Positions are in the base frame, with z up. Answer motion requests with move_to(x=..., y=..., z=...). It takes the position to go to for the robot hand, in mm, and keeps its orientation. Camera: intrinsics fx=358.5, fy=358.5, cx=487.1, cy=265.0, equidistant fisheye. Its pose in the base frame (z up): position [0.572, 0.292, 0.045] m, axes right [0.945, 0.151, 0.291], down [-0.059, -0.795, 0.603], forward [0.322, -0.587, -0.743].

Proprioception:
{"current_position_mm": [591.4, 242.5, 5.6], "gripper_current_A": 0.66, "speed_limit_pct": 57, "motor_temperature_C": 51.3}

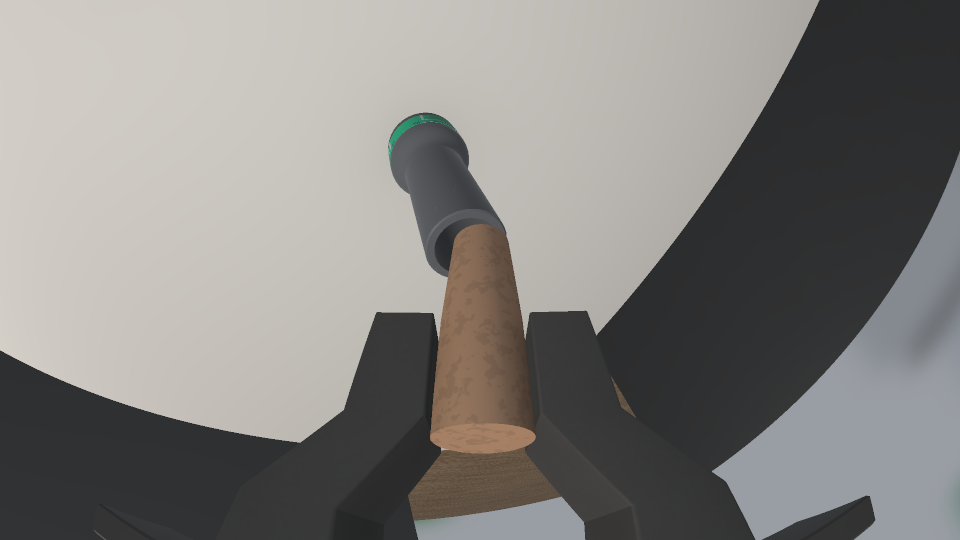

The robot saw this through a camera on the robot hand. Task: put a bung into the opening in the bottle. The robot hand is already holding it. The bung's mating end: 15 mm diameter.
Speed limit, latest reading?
57%
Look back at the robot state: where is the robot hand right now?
[591.4, 242.5, 5.6]
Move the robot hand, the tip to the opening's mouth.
move_to(x=589.4, y=239.8, z=2.0)
